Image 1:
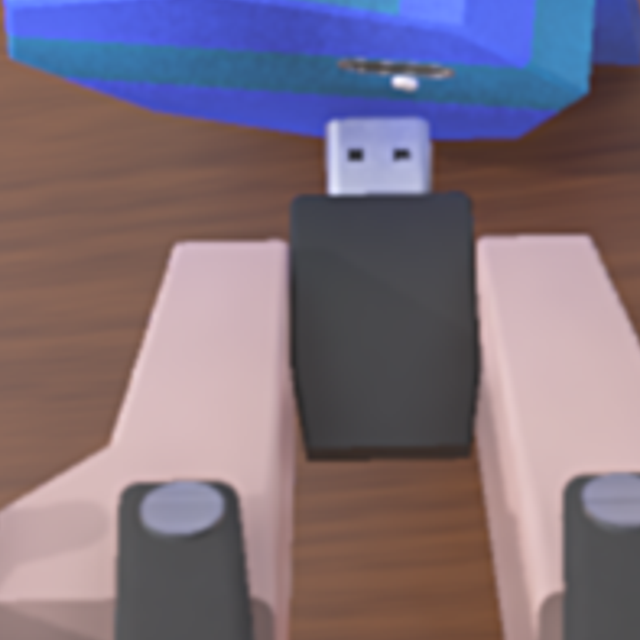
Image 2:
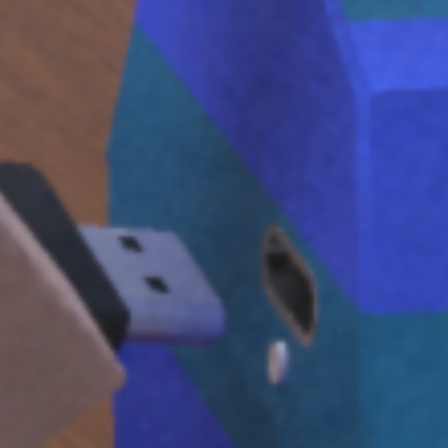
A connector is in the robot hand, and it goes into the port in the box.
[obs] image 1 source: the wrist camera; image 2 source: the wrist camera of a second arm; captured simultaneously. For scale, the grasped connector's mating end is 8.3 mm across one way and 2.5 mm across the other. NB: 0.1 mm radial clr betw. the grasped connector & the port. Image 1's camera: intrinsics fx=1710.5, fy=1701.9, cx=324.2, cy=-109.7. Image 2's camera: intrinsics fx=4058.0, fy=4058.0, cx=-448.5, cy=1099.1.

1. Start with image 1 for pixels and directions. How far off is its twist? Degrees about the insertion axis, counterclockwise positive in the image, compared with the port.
-11.6
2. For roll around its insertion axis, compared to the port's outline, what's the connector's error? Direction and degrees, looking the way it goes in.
Clockwise 11.6°
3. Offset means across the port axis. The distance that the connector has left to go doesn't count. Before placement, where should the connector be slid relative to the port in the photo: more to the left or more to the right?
It should be slid more to the right.
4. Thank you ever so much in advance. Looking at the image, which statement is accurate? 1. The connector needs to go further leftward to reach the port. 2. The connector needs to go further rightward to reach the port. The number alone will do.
2
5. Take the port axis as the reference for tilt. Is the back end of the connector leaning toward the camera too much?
Yes
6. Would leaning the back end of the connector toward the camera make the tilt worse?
Yes
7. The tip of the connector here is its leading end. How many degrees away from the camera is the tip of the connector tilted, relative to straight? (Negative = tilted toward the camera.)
12.8°
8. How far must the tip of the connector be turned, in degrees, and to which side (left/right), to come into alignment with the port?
7.7 degrees, right
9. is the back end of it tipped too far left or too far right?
right
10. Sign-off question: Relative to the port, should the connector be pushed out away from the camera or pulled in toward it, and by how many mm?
In toward the camera, 1 mm
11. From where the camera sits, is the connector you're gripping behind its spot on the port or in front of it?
Behind
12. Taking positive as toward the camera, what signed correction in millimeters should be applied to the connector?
+1 mm
